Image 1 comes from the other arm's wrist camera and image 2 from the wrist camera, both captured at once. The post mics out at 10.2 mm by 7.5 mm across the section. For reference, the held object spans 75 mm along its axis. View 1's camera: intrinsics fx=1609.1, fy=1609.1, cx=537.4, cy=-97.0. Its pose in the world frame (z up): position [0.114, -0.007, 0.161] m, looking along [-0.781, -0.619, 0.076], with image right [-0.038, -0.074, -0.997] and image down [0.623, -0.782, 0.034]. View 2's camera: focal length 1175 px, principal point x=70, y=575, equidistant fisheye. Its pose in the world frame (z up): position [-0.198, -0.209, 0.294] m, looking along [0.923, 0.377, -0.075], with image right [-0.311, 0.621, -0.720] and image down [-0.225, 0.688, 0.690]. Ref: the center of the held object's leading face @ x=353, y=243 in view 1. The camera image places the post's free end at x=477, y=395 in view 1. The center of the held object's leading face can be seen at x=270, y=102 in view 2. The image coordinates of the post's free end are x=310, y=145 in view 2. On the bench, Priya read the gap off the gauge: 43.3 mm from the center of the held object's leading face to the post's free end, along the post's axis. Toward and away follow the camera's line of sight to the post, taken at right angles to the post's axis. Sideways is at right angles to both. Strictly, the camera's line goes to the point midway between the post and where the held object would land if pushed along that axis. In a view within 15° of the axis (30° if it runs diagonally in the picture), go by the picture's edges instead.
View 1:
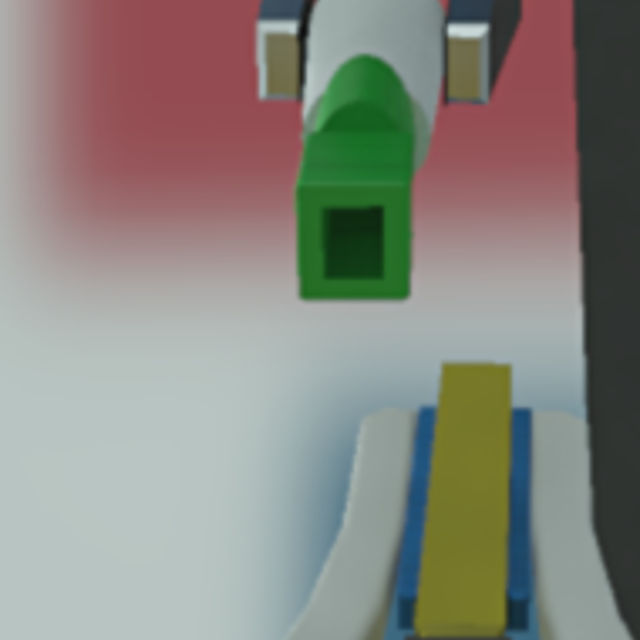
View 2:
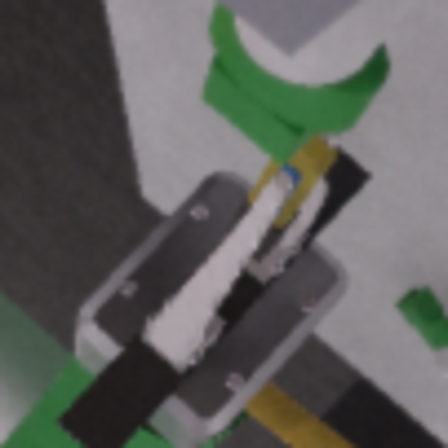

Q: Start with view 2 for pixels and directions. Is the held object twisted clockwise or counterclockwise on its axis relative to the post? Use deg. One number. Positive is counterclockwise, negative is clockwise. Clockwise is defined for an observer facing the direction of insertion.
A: 0

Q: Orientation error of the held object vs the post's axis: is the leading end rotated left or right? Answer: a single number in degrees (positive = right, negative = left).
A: 1

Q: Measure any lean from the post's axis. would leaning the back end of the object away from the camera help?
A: yes

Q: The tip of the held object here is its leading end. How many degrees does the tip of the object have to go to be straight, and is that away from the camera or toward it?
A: 3°, toward the camera

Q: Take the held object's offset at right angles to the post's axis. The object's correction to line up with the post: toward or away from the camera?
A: Away

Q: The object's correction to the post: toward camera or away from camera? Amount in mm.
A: Away from camera, 16.4 mm.

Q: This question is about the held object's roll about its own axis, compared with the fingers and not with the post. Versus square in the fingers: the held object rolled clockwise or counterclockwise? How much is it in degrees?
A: 0°

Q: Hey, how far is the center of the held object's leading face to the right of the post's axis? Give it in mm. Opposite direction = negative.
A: -10.2

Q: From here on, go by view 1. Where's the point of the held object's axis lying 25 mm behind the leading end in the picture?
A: x=363, y=159

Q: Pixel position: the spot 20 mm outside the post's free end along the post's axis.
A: x=483, y=297

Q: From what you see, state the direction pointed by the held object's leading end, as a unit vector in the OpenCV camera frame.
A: [0.05, 0.30, -0.95]

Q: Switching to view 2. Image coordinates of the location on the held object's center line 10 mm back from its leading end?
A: x=280, y=80

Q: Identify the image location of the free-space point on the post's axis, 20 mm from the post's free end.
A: x=333, y=108

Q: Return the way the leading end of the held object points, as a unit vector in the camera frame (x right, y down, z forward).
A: [0.01, -0.04, 1.00]

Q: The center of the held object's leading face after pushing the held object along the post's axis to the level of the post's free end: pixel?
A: x=230, y=185

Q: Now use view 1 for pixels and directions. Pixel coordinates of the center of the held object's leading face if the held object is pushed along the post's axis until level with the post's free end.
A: x=308, y=441
